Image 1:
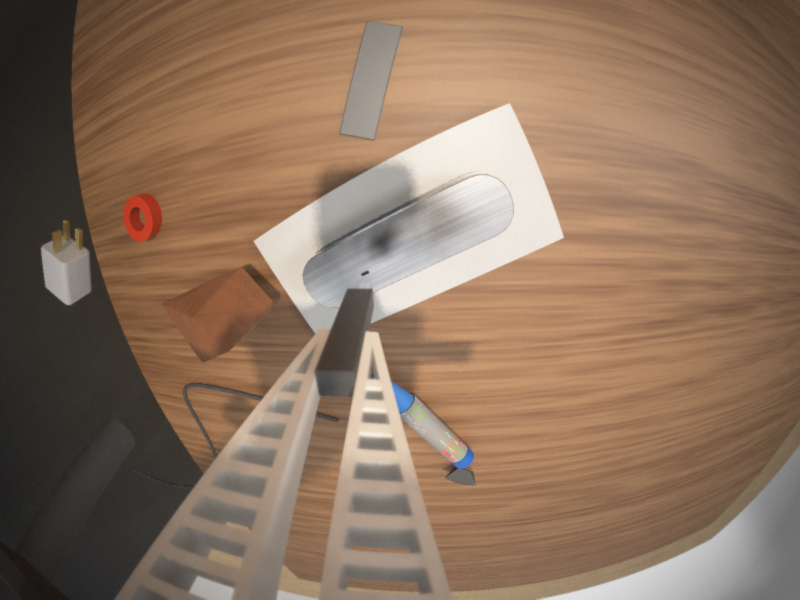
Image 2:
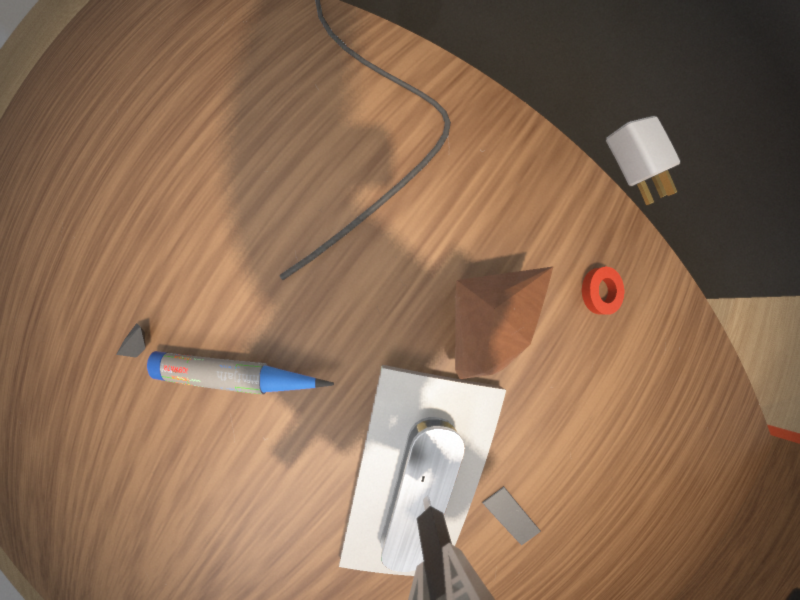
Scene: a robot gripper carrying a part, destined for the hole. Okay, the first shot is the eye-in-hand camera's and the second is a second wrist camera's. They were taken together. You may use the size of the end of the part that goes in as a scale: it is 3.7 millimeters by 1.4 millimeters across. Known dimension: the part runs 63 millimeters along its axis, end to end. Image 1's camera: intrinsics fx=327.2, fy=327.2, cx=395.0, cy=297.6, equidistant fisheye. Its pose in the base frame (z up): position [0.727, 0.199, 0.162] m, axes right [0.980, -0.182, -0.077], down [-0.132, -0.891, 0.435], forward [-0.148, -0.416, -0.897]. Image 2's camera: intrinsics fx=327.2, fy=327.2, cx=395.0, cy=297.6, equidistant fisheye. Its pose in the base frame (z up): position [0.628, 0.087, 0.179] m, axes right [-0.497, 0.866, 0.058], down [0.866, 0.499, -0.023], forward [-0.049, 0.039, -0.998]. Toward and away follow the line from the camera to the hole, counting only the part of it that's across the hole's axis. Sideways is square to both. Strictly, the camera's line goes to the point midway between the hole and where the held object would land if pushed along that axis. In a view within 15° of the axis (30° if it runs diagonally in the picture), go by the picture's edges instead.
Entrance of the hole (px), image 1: (365, 273)
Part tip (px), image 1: (364, 283)
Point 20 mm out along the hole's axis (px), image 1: (356, 292)
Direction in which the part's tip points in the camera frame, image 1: [0.03, -0.42, 0.91]
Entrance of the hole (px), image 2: (423, 479)
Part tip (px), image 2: (425, 497)
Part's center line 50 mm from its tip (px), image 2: (442, 573)
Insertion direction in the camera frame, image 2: [-0.06, 0.02, 1.00]
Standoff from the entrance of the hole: 14 mm
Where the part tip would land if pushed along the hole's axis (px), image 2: (421, 483)
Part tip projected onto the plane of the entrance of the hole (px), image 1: (370, 270)
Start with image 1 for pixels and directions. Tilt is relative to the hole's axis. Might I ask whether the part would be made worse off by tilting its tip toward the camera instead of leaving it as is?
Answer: No
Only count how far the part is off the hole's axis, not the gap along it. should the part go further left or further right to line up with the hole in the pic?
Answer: further left
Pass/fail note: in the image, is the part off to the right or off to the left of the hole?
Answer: Off to the right
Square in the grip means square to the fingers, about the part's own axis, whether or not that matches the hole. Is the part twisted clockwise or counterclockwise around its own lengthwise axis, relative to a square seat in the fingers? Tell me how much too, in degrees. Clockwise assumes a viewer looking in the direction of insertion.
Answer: Hard to tell from this view: probably between 12 degrees clockwise and 19 degrees counterclockwise. I'd look again from closer, or from another side.
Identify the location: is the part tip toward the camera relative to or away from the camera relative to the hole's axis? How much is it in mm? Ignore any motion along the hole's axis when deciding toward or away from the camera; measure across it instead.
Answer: Toward, 2 mm
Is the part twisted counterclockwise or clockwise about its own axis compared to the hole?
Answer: Clockwise
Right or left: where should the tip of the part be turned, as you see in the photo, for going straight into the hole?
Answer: right
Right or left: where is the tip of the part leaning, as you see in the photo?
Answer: left
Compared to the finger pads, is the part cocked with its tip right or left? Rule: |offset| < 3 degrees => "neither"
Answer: neither
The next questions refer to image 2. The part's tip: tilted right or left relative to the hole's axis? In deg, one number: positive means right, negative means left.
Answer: 2
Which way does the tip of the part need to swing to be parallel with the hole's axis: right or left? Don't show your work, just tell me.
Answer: Left
